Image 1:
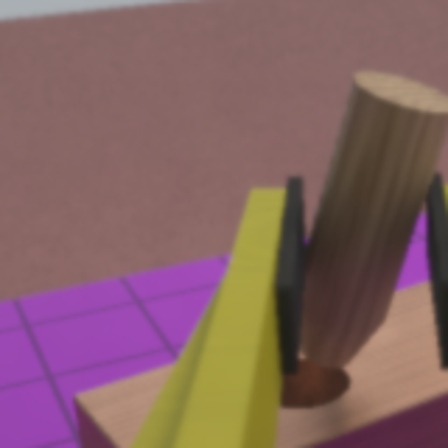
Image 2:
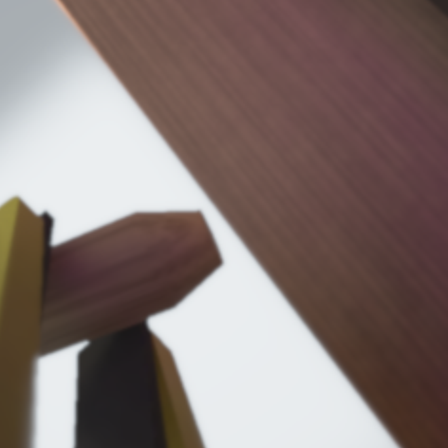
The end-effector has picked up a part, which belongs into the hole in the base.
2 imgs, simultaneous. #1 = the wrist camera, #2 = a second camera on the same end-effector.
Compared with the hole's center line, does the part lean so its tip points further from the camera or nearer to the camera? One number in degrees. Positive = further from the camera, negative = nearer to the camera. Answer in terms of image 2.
7
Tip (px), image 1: (325, 353)
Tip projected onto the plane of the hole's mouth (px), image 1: (326, 381)
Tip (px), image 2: (212, 236)
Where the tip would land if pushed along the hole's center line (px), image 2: (241, 214)
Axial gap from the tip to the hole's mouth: 4.5 mm
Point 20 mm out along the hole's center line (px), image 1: (293, 252)
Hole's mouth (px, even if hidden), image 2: (260, 234)

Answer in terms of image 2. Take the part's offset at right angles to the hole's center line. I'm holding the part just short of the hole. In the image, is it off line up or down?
up
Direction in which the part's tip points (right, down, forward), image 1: [-0.27, 0.85, 0.46]
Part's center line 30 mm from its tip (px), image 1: (386, 153)
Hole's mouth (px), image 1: (301, 382)
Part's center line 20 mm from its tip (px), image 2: (69, 292)
